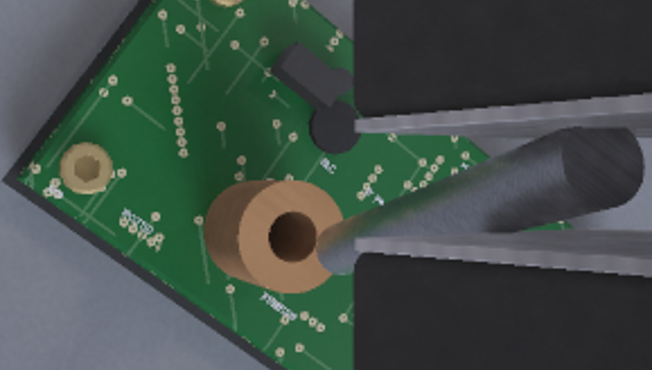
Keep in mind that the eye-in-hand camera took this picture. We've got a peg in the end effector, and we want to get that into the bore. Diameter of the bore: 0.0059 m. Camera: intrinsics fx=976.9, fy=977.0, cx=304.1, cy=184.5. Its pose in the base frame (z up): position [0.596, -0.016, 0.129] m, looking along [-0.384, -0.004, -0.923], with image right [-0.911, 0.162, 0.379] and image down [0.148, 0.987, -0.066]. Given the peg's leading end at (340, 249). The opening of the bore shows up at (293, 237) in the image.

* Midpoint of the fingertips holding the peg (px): (488, 185)
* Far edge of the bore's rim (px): (316, 240)
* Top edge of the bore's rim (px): (297, 211)
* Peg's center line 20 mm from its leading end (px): (415, 224)
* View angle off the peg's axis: 19°
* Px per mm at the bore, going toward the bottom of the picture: 8.8
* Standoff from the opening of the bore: 12.5 mm
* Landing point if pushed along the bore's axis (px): (300, 242)
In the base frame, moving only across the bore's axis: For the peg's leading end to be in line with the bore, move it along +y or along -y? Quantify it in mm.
0.8 mm -y
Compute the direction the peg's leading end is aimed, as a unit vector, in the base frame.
[-0.09, 0.11, -0.99]
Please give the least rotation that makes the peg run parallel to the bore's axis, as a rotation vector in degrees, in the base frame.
[-10, -2, 1]
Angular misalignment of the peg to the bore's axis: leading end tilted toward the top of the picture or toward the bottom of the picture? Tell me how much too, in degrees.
9° down
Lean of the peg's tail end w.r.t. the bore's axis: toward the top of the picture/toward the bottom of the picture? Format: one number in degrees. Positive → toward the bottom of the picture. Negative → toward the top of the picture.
-9
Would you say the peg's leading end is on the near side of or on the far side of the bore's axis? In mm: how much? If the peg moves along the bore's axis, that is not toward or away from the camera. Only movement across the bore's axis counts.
1.0 mm to the far side
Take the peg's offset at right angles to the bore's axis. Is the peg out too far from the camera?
Yes
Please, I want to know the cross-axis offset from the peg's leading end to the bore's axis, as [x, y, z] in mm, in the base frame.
[0.8, -0.8, 0.0]
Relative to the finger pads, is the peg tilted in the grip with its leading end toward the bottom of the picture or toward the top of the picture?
Down
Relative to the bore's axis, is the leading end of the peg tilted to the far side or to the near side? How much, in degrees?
5° to the far side
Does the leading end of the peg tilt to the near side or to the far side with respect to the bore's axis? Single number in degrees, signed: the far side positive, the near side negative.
5
